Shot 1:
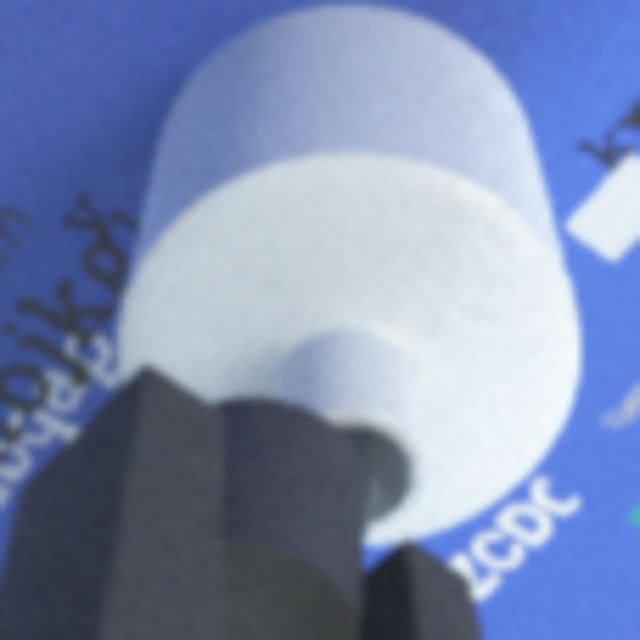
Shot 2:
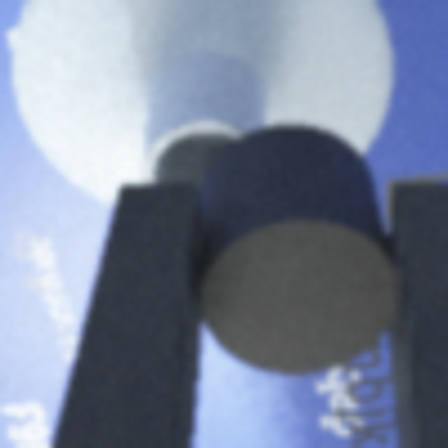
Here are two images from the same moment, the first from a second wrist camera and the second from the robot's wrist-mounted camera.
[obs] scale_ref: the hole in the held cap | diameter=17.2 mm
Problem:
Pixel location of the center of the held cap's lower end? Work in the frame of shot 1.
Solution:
[260, 482]
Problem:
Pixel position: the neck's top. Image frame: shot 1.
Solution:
[349, 476]
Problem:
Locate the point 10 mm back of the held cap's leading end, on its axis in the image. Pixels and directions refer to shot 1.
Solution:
[248, 552]
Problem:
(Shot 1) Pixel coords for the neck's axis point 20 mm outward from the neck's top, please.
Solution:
[351, 606]
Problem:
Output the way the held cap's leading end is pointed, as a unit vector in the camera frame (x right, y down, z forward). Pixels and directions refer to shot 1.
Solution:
[0.08, -0.64, 0.76]
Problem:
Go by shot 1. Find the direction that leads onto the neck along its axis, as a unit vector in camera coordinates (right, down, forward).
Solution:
[0.02, -0.60, 0.80]
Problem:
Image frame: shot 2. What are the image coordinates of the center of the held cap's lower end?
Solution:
[288, 197]
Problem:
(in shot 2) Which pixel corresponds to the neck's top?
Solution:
[206, 174]
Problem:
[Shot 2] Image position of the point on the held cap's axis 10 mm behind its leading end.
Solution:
[293, 246]
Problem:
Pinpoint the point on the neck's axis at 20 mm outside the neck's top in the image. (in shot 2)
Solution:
[207, 283]
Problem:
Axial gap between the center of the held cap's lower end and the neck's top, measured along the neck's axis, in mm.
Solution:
7.8 mm
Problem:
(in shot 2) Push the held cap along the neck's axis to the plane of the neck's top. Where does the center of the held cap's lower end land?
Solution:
[284, 158]
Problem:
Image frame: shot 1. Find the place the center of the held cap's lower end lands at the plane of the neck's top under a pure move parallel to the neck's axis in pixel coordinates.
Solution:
[263, 435]
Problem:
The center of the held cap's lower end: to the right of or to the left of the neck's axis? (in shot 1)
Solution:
Left
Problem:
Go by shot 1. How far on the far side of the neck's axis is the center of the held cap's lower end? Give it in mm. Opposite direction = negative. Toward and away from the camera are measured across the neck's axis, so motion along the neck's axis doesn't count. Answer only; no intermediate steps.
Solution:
-4.8
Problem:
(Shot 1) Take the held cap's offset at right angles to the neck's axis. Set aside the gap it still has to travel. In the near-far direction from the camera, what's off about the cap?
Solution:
It's too near the camera.
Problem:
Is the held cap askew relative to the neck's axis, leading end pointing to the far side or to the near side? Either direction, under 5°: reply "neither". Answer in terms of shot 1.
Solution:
neither
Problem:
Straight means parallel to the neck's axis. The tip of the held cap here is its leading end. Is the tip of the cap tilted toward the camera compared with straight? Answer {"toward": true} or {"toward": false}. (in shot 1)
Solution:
{"toward": true}
